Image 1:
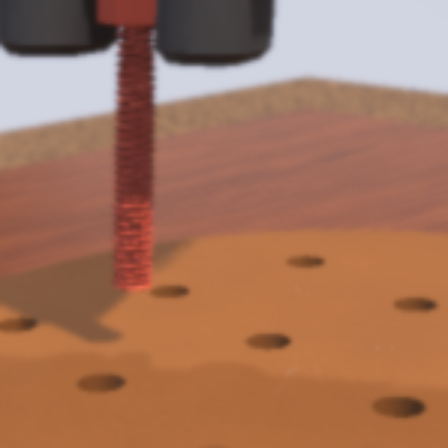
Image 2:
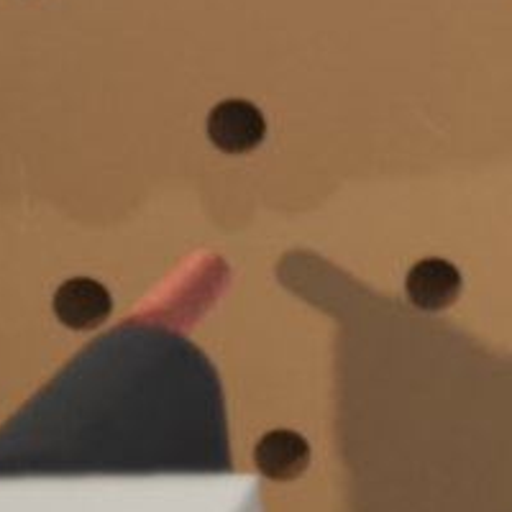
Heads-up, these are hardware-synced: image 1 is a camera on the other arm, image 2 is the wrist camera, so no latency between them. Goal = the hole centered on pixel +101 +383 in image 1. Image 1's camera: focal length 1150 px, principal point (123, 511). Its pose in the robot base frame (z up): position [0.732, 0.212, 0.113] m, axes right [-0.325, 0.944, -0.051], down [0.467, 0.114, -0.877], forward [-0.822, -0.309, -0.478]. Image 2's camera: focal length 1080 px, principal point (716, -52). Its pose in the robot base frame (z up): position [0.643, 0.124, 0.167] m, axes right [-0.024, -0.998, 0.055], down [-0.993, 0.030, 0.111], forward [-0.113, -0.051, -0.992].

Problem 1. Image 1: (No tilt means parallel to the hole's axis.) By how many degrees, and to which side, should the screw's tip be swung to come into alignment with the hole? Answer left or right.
4 degrees, right

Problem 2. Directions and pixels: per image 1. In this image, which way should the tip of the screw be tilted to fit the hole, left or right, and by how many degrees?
Right, 4 degrees

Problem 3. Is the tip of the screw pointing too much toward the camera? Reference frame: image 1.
Yes

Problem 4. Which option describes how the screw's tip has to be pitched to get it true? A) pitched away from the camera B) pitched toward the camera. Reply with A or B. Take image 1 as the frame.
A

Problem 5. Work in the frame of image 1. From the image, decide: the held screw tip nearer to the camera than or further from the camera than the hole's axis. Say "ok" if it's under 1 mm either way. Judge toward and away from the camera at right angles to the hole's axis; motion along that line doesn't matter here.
further

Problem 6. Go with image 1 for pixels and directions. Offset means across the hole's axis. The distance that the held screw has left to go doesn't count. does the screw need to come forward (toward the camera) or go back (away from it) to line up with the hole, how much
forward, 10.6 mm

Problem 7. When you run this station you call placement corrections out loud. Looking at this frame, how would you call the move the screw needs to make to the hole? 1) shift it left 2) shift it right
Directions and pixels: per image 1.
1

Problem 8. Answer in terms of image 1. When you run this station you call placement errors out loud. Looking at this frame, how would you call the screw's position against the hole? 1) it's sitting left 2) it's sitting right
2

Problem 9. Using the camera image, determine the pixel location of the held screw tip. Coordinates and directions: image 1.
(132, 285)

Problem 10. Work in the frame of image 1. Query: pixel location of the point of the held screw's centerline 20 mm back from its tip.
(135, 113)

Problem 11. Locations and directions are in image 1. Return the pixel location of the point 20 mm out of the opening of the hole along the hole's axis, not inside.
(90, 212)

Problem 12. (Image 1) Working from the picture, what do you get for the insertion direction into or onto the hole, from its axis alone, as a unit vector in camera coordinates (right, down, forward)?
[0.05, 0.88, 0.48]

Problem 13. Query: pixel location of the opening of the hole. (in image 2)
(236, 126)

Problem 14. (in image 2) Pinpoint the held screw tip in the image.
(206, 274)

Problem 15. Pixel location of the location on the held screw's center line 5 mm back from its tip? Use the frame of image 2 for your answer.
(180, 301)

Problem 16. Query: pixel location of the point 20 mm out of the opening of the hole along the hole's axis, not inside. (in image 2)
(137, 196)

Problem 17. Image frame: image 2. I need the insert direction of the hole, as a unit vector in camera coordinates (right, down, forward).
[-0.05, -0.11, 0.99]

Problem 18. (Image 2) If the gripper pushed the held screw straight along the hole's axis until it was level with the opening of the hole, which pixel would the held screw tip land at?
(240, 240)

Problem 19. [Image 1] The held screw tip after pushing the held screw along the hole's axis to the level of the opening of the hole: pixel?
(135, 348)
